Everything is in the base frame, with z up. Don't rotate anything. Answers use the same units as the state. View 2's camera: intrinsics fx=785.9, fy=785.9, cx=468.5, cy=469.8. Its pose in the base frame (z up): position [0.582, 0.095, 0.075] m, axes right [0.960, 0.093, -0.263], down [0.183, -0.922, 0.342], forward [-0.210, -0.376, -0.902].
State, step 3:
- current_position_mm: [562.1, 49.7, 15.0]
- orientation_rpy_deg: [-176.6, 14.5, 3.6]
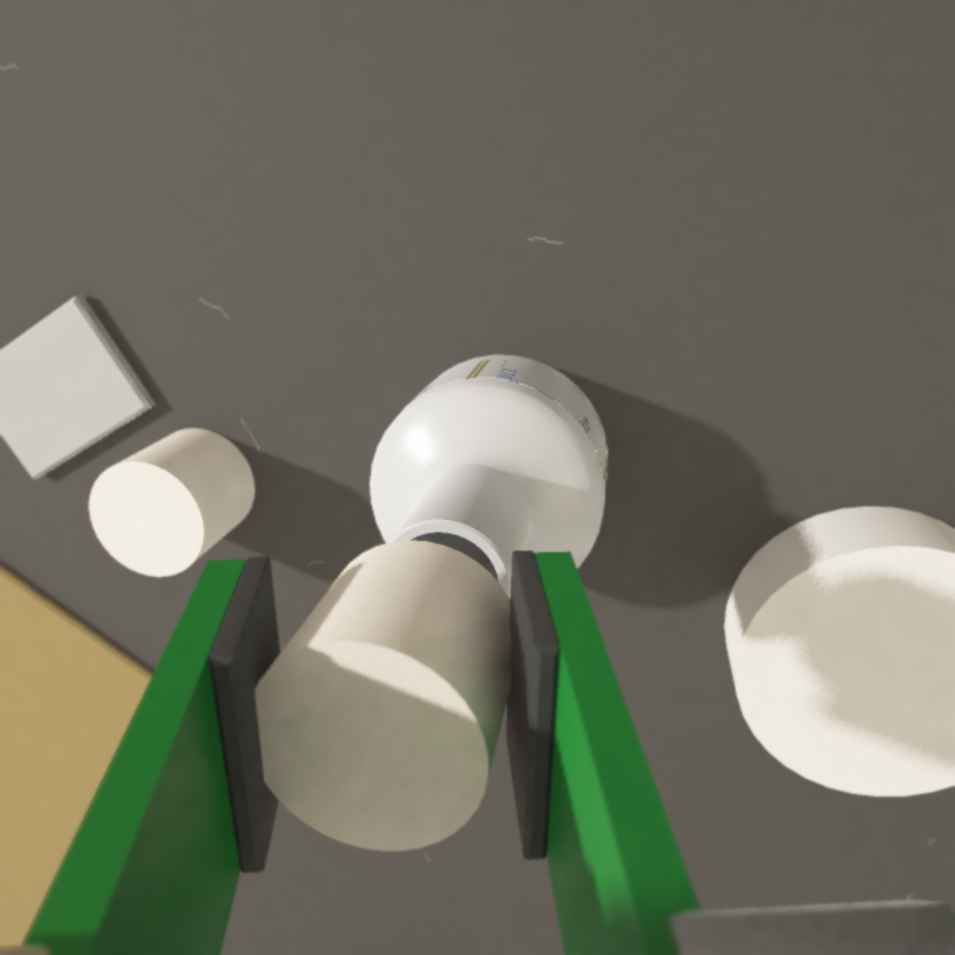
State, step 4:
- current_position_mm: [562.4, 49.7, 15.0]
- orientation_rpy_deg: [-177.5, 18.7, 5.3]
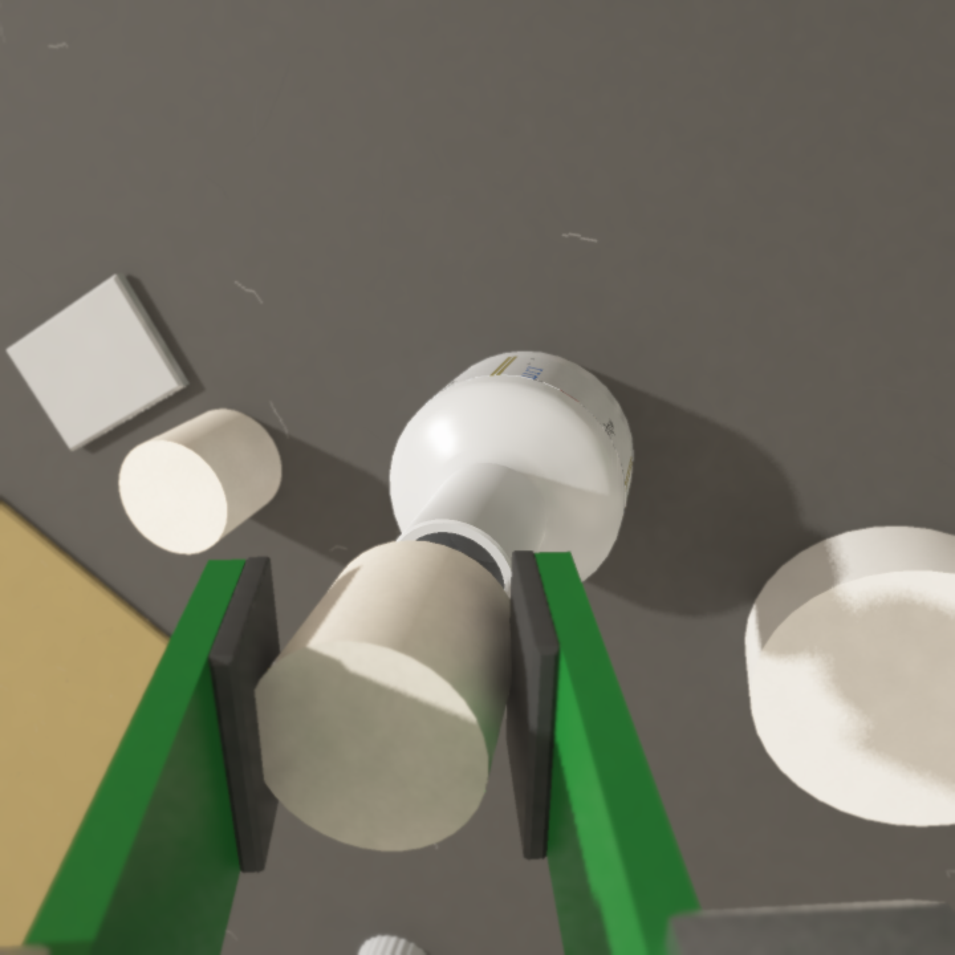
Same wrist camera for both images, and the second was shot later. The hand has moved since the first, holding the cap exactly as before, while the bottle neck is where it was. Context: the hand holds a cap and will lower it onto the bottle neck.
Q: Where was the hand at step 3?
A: [562.1, 49.7, 15.0]
